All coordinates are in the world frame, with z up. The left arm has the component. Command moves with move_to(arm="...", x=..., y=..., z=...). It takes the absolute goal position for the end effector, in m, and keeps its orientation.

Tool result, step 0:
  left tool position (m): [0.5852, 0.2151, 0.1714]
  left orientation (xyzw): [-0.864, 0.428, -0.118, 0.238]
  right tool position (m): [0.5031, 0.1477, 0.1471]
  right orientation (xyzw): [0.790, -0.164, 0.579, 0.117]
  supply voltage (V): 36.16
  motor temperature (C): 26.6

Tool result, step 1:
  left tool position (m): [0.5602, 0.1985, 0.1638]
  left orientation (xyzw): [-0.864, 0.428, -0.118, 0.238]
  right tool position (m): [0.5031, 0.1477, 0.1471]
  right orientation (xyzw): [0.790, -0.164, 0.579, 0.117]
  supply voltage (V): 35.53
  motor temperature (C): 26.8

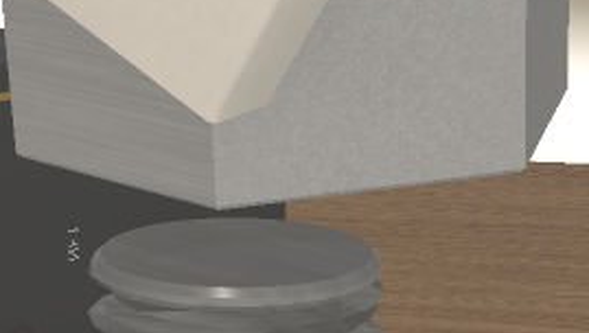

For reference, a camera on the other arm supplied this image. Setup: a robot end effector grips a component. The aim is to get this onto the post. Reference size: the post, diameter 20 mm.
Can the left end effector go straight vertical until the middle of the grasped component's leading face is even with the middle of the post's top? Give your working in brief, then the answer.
Now at [0.5602, 0.1985, 0.1638]
Move by [0.0000, 0.0000, -0.0085]
x: 0.5602 + 0.0000 = 0.5602
y: 0.1985 + 0.0000 = 0.1985
z: 0.1638 - 0.0085 = 0.1553
Answer: move_to(arm="left", x=0.5602, y=0.1985, z=0.1553)
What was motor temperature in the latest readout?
26.8 C
